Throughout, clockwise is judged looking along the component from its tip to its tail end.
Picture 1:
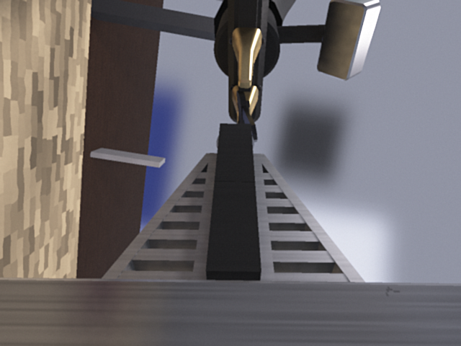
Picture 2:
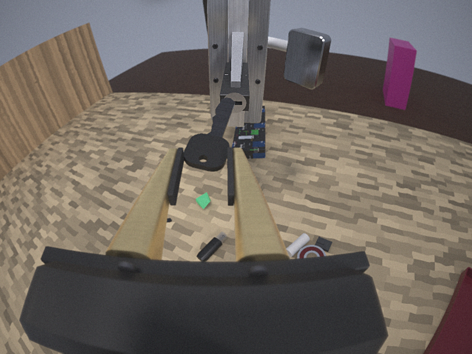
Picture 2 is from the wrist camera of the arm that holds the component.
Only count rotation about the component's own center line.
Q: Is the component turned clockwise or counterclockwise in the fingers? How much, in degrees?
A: counterclockwise, 5°
